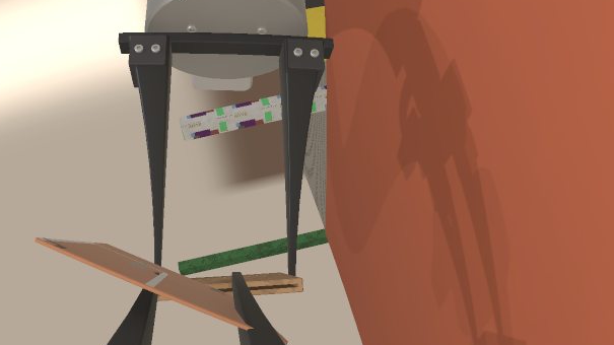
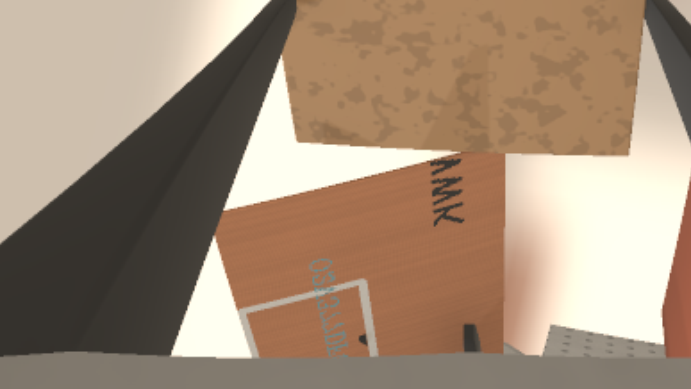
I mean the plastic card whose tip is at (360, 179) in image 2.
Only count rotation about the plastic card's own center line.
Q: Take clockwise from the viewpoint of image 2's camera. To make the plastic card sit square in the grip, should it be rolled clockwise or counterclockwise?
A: clockwise
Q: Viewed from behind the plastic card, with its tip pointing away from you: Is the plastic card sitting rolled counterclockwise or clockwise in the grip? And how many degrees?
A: clockwise, 22.5°
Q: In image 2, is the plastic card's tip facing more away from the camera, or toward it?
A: toward
